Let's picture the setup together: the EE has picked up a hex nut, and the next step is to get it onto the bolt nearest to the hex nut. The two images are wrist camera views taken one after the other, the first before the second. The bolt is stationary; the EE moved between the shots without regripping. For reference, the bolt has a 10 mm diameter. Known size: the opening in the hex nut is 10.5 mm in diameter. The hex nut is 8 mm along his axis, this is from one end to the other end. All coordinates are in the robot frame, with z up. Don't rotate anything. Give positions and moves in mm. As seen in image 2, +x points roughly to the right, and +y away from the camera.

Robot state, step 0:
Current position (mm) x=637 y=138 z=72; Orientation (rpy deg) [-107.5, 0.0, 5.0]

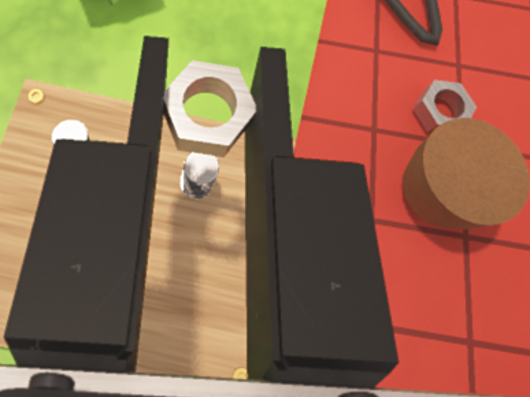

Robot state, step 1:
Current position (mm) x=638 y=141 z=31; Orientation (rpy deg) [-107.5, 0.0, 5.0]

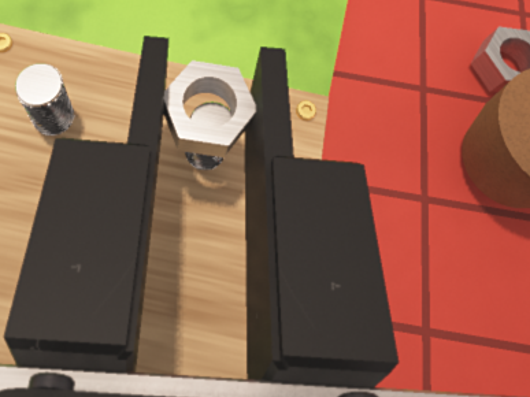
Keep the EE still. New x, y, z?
x=638 y=141 z=31
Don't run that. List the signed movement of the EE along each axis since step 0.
x=1 y=3 z=-41
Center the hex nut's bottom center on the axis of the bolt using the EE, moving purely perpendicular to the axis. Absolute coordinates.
x=640 y=141 z=31
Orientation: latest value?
[-107.5, 0.0, 5.0]
